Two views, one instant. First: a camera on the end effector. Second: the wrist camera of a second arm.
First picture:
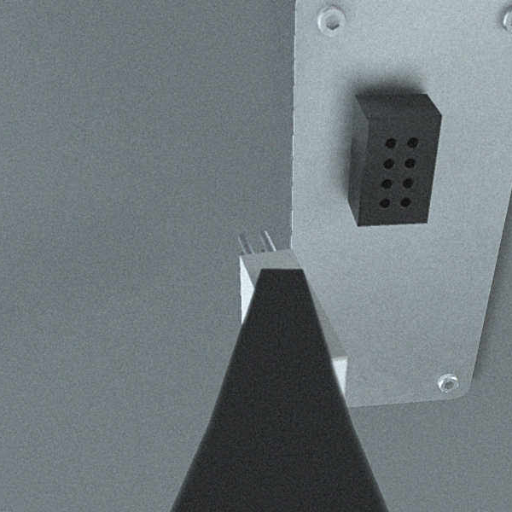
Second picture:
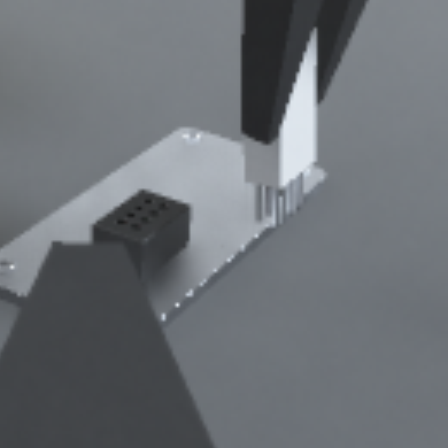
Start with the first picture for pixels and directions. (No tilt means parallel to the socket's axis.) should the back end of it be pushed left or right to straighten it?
left
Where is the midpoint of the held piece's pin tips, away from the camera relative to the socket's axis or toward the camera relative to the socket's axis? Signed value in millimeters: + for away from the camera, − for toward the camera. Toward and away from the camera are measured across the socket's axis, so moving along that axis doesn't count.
6.1
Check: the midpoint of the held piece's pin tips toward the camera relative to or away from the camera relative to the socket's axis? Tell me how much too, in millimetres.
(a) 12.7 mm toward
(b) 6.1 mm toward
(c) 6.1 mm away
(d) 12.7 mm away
c
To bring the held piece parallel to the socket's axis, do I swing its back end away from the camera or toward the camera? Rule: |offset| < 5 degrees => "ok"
ok
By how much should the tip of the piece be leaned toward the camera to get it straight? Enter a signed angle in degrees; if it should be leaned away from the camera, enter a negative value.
-3°
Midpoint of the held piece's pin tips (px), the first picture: (253, 263)
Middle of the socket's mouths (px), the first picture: (398, 174)
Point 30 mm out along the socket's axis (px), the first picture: (452, 279)
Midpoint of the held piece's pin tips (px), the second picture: (280, 213)
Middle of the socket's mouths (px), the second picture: (142, 213)
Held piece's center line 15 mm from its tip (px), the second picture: (280, 141)
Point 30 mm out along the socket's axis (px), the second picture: (152, 69)
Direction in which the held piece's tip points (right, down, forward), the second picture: [0.07, 0.83, 0.56]
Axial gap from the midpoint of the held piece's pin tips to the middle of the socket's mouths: 2.0 mm
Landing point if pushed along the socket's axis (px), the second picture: (279, 222)
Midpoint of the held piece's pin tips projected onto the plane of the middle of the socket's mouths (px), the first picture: (252, 256)
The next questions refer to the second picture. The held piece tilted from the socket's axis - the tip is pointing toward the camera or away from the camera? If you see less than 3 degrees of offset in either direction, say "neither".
Toward
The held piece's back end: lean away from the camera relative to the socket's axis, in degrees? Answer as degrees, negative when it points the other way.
4
